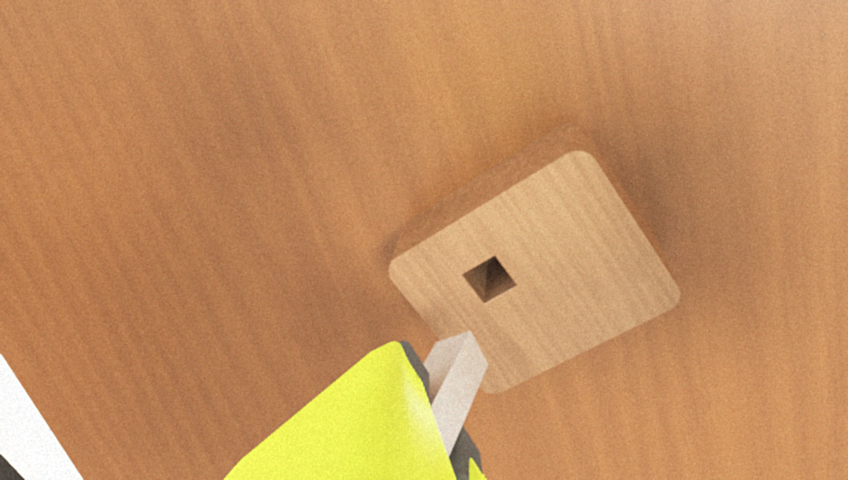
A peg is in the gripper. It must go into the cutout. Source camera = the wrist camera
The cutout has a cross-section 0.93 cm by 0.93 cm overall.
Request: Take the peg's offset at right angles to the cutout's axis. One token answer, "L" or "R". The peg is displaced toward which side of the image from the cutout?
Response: L
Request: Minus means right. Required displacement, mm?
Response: -4.2 mm
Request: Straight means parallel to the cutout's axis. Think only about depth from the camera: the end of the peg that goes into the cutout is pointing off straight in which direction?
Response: Away from the camera
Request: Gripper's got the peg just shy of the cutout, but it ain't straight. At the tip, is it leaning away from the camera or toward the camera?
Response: Away
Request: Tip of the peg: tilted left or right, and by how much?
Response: Right by 11°
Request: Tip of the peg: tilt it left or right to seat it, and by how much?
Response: Left by 11°
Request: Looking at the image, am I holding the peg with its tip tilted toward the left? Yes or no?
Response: No
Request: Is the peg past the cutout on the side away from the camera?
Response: Yes
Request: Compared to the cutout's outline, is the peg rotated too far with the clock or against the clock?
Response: with
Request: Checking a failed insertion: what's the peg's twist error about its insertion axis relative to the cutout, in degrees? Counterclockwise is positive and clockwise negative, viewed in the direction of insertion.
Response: -7°
